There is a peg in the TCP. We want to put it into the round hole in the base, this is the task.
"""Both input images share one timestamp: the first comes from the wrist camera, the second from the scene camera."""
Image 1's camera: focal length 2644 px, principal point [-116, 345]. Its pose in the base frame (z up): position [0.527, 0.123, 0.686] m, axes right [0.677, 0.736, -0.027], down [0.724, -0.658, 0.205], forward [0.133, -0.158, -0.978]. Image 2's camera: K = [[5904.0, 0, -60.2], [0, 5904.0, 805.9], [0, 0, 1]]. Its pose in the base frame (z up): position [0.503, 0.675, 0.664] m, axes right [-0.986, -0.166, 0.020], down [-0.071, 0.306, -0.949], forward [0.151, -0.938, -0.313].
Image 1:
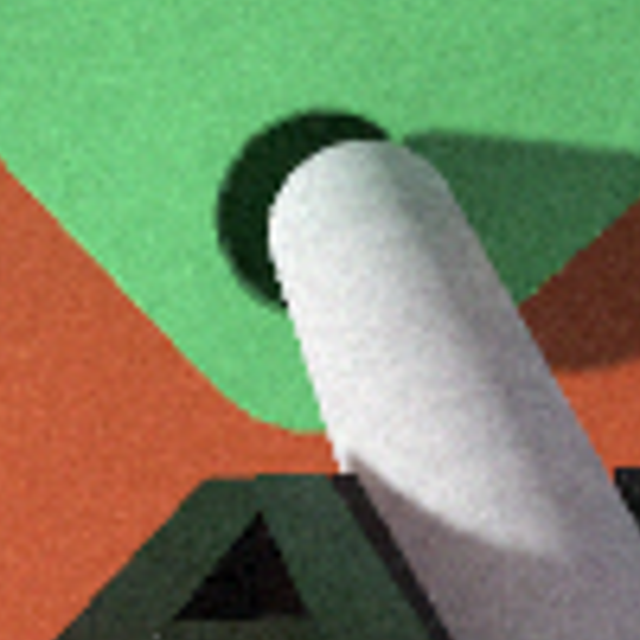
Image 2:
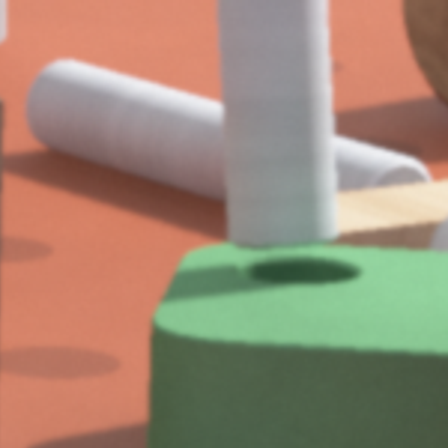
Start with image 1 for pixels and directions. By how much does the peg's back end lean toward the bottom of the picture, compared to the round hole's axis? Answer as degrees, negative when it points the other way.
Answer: 9
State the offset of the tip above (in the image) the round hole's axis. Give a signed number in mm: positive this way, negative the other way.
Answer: -0.2
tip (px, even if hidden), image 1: [361, 226]
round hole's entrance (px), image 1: [326, 214]
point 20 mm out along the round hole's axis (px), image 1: [380, 277]
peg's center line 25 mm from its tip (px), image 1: [431, 388]
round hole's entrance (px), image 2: [297, 269]
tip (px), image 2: [284, 244]
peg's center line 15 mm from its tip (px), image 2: [275, 87]
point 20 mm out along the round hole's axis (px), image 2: [305, 63]
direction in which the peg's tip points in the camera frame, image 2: [0.06, 0.98, 0.19]
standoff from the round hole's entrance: 2.6 mm
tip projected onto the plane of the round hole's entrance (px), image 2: [283, 271]
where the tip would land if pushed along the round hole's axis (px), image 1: [354, 219]
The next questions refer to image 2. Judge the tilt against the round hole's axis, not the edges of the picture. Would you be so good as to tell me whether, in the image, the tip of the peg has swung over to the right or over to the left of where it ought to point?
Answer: It has swung 5° over to the right.
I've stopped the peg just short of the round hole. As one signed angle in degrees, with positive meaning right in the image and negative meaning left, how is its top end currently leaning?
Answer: -5°
